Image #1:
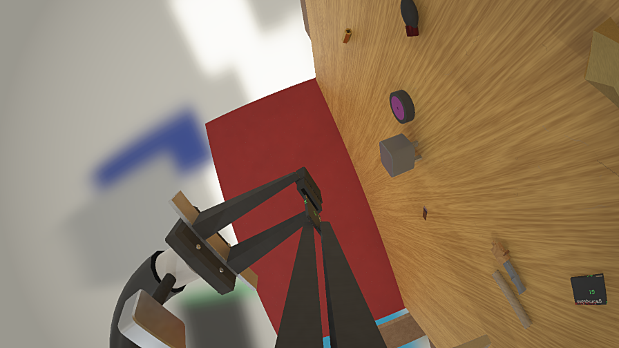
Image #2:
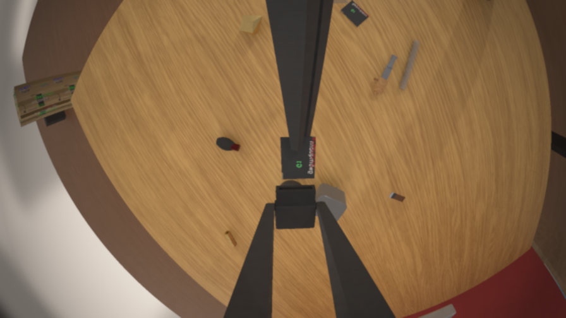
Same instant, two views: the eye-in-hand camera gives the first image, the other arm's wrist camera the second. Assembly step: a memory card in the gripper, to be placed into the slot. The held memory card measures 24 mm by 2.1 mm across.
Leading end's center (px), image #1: (312, 206)
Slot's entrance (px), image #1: (309, 200)
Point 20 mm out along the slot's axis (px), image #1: (311, 212)
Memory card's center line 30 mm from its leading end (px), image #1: (315, 226)
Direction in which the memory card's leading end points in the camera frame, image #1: [-0.09, -0.33, 0.94]
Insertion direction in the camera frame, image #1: [-0.05, -0.36, 0.93]
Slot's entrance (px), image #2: (295, 188)
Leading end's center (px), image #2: (298, 178)
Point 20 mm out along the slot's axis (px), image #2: (295, 164)
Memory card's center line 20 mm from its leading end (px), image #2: (298, 153)
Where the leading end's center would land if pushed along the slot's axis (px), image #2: (298, 187)
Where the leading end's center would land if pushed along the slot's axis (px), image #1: (311, 201)

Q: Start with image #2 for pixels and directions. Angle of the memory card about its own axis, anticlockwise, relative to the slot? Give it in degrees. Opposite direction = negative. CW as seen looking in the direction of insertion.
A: 0

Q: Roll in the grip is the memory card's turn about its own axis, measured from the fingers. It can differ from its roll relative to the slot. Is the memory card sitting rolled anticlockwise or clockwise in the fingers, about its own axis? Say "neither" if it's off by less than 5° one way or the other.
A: Anticlockwise

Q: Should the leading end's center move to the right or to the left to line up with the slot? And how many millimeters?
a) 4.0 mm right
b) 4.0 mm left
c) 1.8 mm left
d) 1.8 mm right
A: c

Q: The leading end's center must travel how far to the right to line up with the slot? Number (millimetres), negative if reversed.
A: -1.8
